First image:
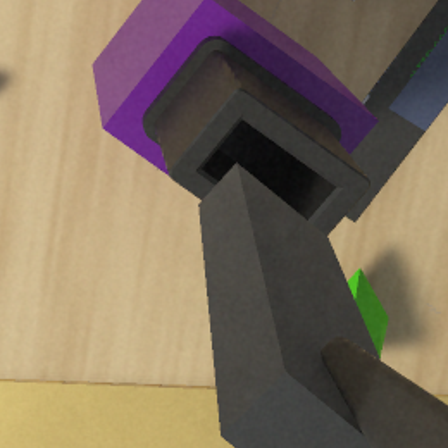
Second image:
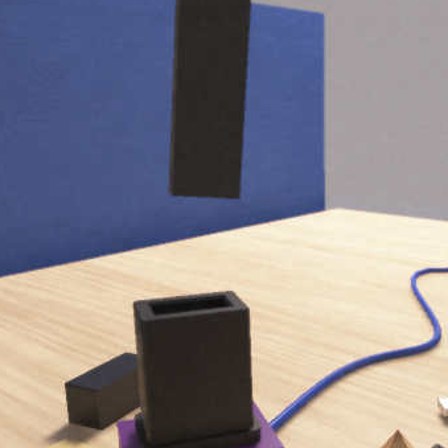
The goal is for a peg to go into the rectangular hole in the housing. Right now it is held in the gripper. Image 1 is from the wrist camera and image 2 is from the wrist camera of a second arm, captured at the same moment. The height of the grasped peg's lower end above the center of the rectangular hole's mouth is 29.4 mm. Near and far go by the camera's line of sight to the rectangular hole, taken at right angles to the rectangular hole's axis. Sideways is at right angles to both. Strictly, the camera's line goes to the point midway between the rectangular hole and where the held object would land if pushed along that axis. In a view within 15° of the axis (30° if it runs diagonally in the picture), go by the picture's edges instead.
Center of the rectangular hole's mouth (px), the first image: [269, 179]
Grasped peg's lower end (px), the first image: [262, 220]
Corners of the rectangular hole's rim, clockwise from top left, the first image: [242, 120], [337, 188], [295, 237], [201, 170]
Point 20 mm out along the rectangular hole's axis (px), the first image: [288, 214]
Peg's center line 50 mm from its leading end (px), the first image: [292, 330]
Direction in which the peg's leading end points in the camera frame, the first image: [0.21, -0.23, 0.95]
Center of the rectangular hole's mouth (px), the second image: [190, 304]
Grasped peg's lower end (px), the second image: [203, 195]
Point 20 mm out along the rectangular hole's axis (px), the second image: [186, 232]
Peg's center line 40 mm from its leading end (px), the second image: [211, 39]
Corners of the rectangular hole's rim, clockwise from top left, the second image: [149, 303], [222, 295], [231, 305], [155, 314]
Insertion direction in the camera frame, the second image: [0.01, 0.97, 0.24]
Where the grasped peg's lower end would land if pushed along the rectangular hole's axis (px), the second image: [209, 300]
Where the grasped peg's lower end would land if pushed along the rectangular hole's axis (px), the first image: [237, 168]
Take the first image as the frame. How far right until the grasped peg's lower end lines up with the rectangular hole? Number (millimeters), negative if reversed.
+3.9
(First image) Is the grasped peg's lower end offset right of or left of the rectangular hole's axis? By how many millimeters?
Left, 3.9 mm
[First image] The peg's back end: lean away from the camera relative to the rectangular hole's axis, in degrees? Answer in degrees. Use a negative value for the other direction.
-5
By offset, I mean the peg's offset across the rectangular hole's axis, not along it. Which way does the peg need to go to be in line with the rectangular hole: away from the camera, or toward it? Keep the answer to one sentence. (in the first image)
It needs to go away from the camera.
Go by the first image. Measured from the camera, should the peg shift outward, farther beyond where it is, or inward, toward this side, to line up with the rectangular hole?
Outward
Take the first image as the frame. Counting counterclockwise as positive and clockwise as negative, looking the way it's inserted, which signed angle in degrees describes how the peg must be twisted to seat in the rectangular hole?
3°
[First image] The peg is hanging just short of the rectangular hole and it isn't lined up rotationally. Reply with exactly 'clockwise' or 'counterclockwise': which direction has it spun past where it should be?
clockwise
